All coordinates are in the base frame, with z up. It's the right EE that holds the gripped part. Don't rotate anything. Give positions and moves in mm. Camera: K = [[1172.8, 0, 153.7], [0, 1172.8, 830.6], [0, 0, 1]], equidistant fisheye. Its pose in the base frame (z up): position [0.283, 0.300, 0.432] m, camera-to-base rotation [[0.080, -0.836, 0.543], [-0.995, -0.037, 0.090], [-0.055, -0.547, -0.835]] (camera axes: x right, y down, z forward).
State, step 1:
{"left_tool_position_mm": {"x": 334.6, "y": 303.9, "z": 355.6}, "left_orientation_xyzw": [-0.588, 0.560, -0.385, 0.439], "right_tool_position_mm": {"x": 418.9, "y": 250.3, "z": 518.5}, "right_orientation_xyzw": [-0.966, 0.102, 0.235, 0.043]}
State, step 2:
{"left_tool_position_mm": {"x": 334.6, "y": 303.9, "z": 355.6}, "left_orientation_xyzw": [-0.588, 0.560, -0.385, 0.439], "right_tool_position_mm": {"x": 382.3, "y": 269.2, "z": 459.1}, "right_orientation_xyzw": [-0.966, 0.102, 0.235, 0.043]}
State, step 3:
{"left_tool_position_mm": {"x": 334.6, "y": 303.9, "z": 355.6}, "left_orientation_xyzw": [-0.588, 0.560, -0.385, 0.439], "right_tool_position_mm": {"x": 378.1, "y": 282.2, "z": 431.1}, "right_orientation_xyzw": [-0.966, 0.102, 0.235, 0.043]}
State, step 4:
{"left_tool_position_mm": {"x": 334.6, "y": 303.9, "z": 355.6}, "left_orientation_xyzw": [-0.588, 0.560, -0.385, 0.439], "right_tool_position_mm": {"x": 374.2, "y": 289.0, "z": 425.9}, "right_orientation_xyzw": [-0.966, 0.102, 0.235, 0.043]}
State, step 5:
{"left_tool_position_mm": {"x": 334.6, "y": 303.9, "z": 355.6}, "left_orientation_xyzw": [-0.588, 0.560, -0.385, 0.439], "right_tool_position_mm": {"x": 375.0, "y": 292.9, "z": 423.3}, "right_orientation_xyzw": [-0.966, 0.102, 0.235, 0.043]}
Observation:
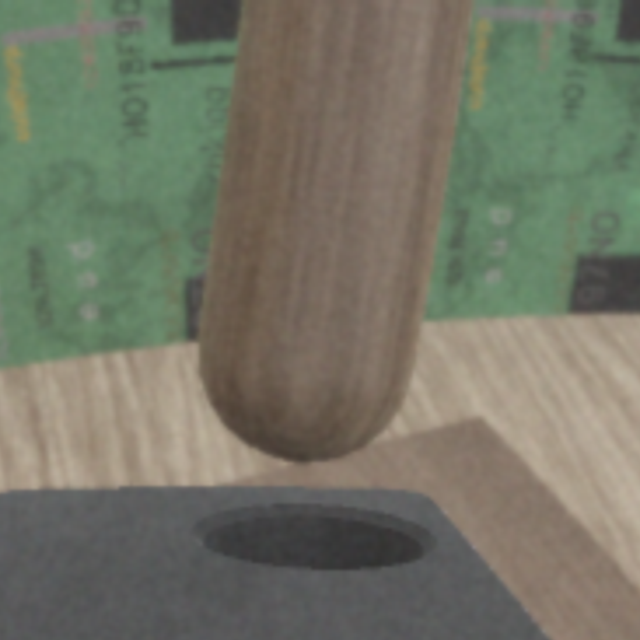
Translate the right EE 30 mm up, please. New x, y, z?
{"x": 375.0, "y": 292.9, "z": 453.3}
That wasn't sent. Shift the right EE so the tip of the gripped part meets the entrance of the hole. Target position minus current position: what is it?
{"x": -0.4, "y": -2.1, "z": -7.2}
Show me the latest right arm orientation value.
[-0.966, 0.102, 0.235, 0.043]
